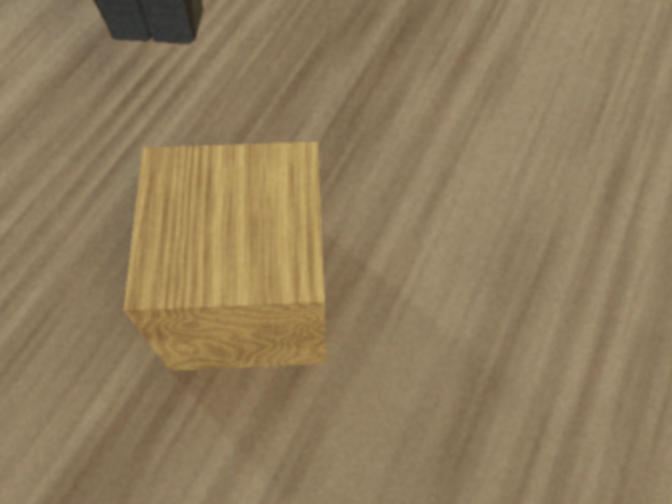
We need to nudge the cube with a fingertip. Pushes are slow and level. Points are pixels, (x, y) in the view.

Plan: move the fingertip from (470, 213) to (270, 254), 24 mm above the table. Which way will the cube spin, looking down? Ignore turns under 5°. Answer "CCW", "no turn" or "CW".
no turn
